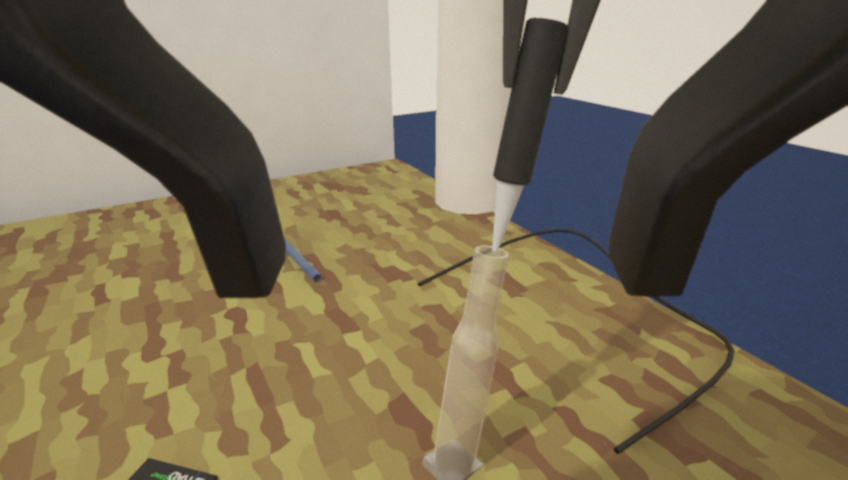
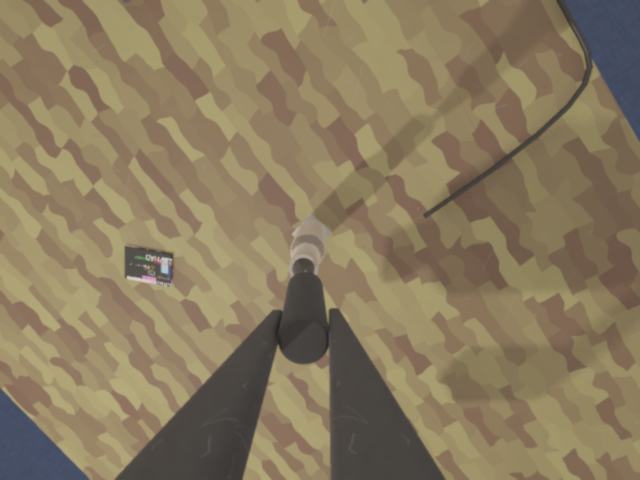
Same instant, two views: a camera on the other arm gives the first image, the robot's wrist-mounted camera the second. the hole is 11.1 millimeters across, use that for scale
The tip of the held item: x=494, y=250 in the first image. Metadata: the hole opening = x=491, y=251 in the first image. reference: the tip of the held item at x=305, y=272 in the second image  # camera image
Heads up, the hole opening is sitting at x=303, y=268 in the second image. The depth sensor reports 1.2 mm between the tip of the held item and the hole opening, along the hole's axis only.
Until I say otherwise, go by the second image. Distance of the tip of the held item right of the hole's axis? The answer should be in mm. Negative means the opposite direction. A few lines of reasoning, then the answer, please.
Leading end at x=305, y=272, hole at x=303, y=268
Gap along the axis ≈ 1.2 mm
Pushed straight in, it lands at x=305, y=271
Its miss has a component of 2.2 px right
Scale that way ≈ 2.06 px/mm
Offset = 2.2 / 2.06 = 1.1 mm
Final answer: 1.1

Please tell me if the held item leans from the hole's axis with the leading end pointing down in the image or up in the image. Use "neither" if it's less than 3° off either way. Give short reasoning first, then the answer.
Leading end at x=305, y=272
50 mm back along its center line: x=304, y=303
If it were straight, that would be at x=298, y=306
The difference has a component of 3.0 px up in the image
At about 2.63 px/mm, that's 3.0 / 2.63 = 1.1 mm
Its back end leans asin(1.1 / 50) = 1° that way, so its leading end points down in the image
Final answer: neither
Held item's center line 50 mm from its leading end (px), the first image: x=523, y=126
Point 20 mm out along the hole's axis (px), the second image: x=301, y=279
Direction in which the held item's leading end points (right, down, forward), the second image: [-0.03, -0.14, 0.99]
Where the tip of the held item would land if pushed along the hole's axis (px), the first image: x=494, y=253

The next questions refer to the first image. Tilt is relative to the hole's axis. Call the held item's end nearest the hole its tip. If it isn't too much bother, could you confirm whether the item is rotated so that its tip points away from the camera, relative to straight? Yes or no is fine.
No

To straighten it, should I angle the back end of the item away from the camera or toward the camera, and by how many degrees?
Toward the camera, 2 degrees

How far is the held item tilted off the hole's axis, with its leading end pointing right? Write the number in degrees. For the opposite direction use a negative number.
-2

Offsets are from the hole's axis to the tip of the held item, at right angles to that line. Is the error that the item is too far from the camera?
No
